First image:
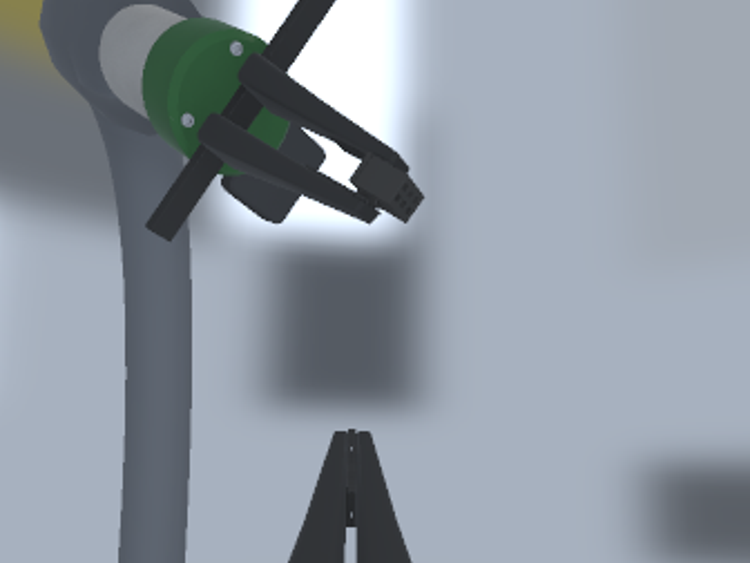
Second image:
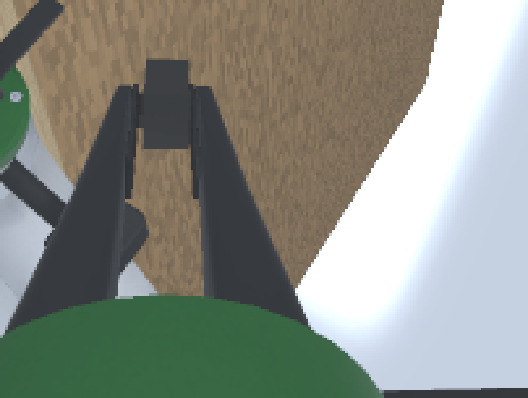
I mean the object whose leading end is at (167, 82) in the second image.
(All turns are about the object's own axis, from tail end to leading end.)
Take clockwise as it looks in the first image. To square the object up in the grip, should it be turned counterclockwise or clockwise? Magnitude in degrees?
0 degrees
